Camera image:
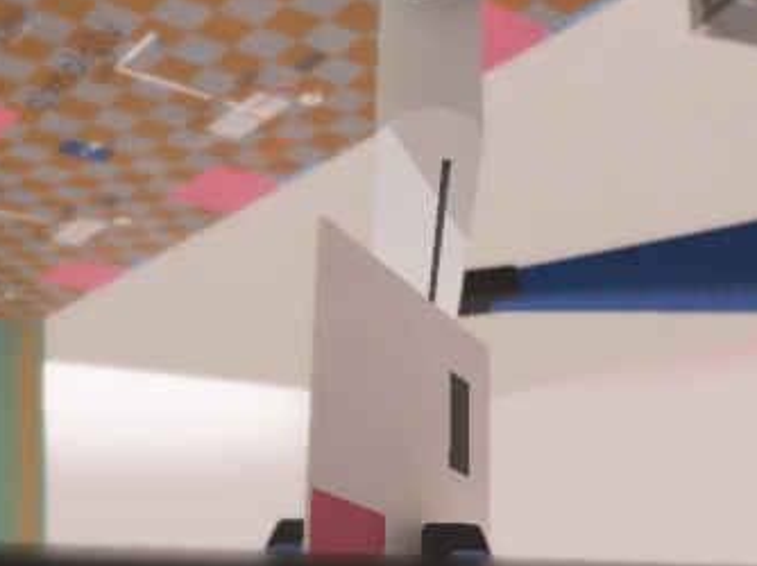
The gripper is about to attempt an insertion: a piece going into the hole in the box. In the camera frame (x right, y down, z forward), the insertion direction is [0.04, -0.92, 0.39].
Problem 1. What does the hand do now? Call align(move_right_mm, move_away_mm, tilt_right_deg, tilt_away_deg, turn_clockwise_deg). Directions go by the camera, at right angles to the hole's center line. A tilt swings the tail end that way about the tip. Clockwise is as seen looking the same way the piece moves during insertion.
align(3.1, 9.8, 0, -8, 30)
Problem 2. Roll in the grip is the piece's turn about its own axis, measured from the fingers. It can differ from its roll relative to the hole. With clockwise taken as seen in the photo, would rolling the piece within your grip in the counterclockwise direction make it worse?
Yes
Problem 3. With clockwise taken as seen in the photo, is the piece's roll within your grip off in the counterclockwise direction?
Yes
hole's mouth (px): (435, 267)
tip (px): (415, 290)
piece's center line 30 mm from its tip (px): (412, 475)
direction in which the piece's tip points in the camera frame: [0.04, -0.97, 0.26]
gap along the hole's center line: 11.0 mm
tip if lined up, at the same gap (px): (434, 323)
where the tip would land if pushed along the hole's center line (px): (417, 232)
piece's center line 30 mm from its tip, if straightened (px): (412, 466)
